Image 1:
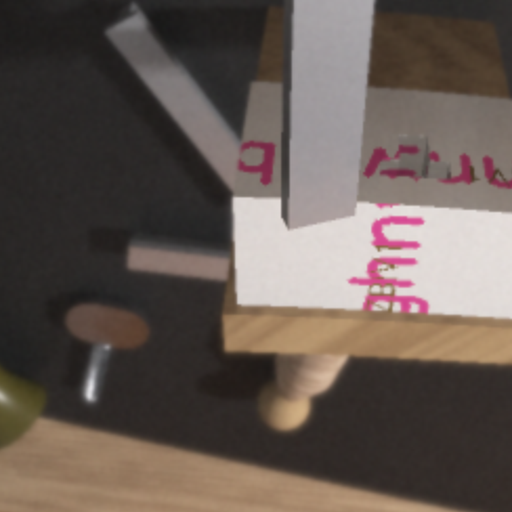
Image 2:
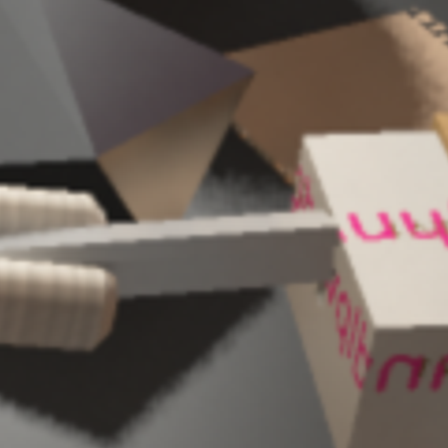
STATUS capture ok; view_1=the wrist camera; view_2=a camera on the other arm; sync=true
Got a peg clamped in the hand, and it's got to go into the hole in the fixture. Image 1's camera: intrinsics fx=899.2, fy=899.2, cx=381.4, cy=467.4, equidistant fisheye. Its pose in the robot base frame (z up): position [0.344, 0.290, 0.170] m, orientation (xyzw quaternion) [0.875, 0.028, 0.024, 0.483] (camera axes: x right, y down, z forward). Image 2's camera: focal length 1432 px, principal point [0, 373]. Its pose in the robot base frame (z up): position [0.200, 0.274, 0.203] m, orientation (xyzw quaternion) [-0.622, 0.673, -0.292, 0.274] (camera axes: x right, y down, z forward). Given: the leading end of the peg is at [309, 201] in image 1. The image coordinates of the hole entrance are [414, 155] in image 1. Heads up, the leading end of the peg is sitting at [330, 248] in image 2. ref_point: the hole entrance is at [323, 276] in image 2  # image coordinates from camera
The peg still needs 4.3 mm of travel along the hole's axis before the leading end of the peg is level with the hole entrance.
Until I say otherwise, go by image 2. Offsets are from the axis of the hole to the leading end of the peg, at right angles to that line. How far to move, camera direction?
20.1 mm away from the camera.
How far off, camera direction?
20.1 mm too close to the camera.
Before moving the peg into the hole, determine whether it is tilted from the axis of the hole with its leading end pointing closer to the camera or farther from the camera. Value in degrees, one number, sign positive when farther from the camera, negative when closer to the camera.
-1
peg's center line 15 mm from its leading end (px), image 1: [314, 91]
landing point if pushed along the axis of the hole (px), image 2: [364, 246]
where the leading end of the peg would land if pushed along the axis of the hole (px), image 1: [308, 229]
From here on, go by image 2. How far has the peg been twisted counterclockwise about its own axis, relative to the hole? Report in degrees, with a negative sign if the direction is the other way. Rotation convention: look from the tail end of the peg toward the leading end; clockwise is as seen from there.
23
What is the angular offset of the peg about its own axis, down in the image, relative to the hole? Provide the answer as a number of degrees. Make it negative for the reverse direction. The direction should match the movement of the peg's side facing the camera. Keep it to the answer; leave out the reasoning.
-23
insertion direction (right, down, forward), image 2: [1.00, -0.04, 0.04]
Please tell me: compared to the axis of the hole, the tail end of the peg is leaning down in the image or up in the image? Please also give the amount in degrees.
2° down
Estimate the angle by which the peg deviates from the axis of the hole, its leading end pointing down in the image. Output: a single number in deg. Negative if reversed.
-2
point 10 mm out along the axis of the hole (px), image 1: [424, 93]
